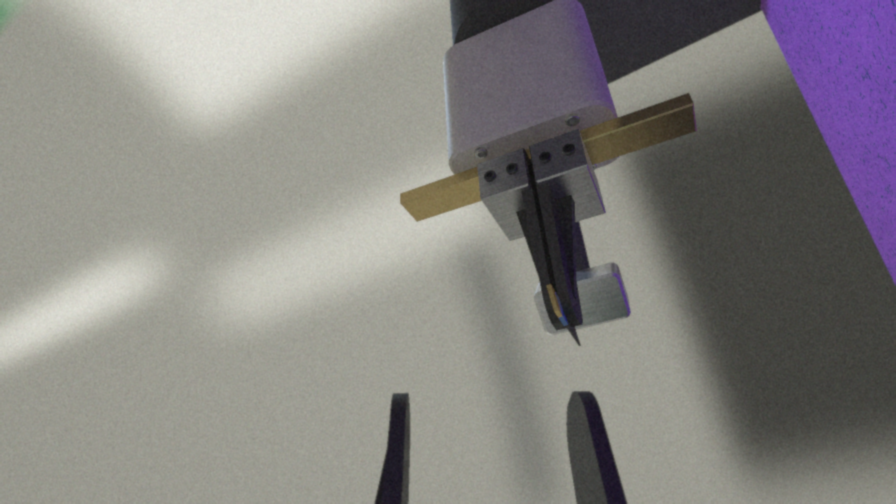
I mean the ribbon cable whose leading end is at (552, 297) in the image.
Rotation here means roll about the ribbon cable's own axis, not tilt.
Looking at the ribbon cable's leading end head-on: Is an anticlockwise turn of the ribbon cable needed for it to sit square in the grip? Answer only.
No
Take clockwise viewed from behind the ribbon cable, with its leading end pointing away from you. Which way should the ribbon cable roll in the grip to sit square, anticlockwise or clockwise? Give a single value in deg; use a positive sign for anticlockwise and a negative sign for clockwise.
7
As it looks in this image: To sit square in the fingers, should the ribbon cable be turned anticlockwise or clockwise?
Clockwise
